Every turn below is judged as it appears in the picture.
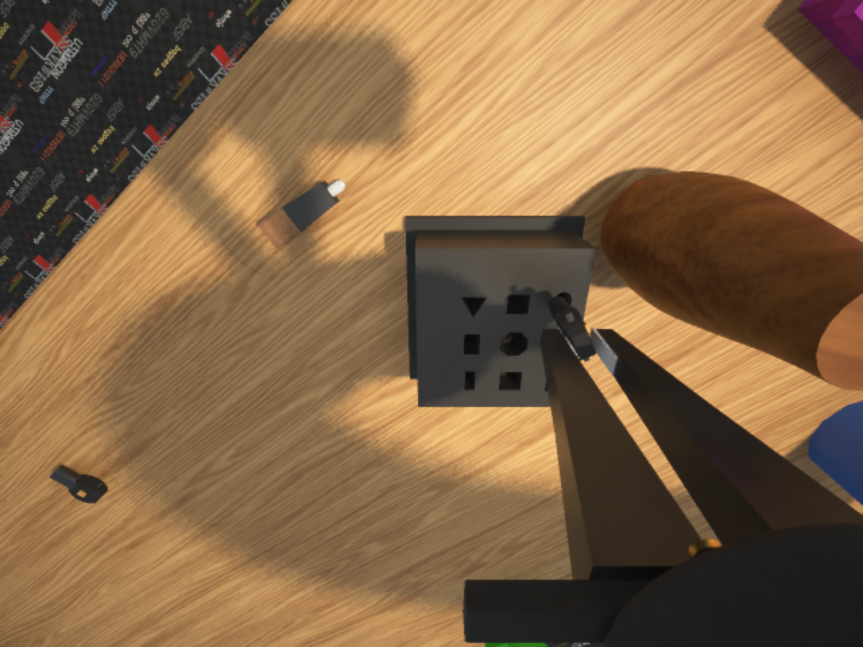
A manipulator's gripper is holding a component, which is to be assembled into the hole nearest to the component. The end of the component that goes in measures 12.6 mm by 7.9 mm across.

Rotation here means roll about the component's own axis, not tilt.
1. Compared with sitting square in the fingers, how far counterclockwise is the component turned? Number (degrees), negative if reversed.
+28
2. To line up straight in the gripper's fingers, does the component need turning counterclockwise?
no
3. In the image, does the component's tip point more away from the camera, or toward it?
away
